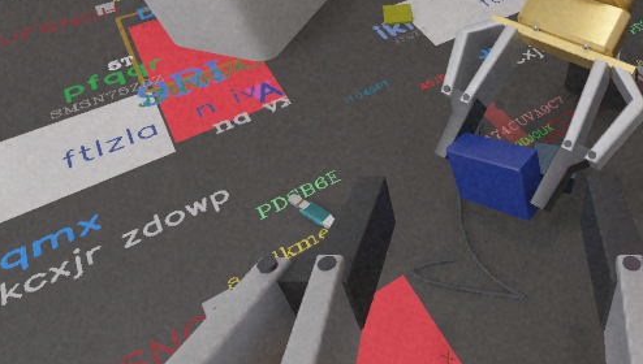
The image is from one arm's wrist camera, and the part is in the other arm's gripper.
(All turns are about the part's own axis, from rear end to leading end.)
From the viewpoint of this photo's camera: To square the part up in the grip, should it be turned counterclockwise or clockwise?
clockwise
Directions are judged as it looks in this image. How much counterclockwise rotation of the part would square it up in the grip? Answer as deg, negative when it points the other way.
-15
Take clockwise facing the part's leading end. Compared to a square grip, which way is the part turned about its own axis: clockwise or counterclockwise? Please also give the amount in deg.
counterclockwise, 15°
